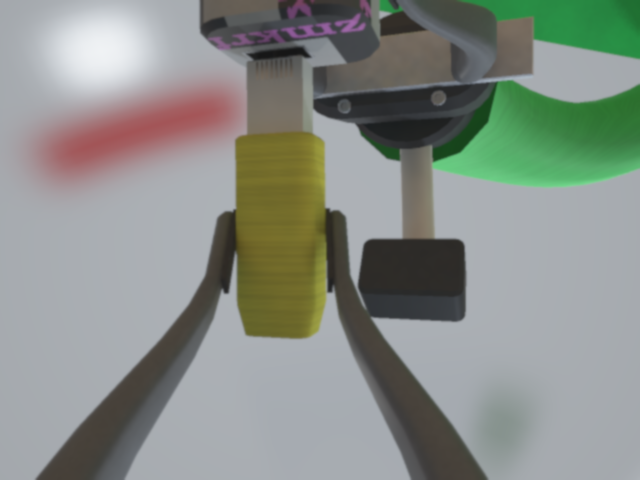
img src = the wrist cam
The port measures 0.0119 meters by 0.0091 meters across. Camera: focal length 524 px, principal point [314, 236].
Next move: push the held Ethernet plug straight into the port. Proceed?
Yes. It's lined up and straight, so slide it straight in.
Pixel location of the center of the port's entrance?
[279, 55]
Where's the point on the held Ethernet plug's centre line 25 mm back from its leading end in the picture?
[281, 188]
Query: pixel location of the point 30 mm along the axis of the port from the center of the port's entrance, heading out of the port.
[281, 205]
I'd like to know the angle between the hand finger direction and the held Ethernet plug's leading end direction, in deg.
49
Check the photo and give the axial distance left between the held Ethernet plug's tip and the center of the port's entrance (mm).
1.5
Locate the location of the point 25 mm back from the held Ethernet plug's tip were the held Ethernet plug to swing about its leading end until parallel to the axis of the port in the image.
[281, 188]
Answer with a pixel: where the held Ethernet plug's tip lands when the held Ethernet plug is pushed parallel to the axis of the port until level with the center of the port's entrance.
[279, 55]
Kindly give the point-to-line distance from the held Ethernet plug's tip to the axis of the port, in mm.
0.1
